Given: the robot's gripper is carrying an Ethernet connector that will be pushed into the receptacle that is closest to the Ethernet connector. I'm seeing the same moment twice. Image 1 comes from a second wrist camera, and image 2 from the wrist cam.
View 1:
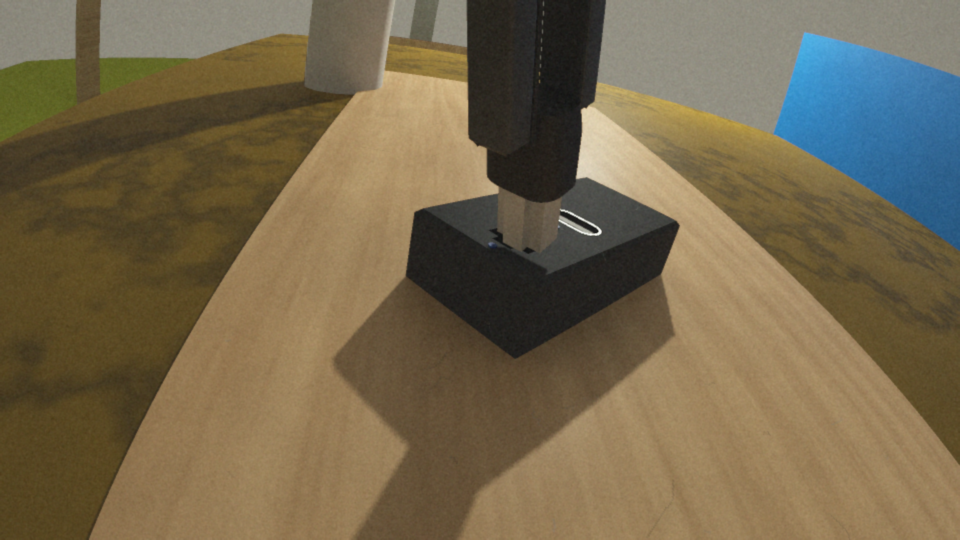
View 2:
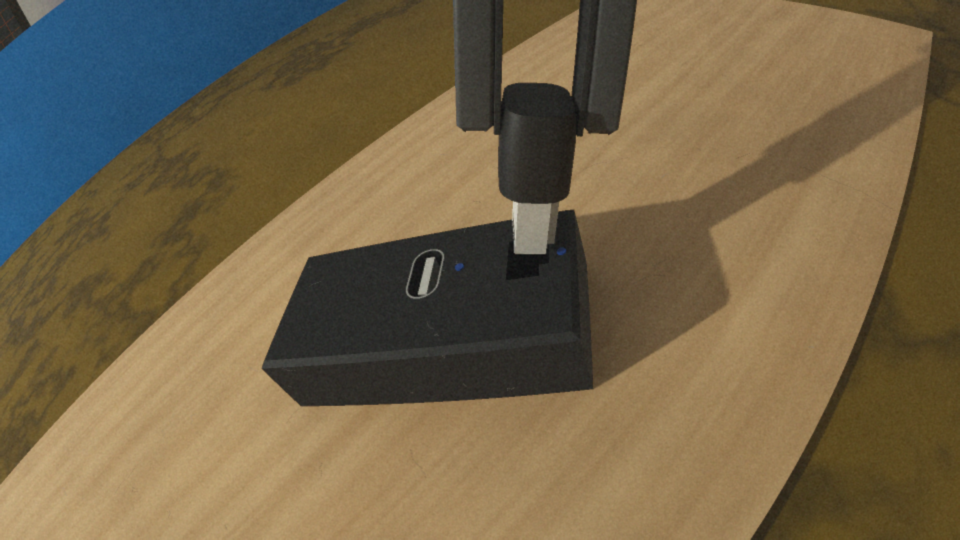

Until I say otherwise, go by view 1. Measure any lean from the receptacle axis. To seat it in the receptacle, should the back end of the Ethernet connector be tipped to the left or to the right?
right

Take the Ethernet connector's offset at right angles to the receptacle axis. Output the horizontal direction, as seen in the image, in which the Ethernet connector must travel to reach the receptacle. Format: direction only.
left

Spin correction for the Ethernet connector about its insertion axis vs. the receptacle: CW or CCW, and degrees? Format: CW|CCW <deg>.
CW 6

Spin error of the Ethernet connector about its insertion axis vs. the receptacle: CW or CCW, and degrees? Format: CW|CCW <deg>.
CCW 6

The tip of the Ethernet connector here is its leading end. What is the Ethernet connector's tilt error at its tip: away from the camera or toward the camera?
The tip is off by 16° away from the camera.

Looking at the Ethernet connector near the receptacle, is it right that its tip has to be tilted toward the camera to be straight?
Yes

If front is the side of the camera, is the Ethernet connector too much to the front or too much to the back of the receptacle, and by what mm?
Too much to the front, 3.3 mm.

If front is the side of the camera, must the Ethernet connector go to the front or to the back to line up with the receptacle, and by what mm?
To the back, 3.3 mm.
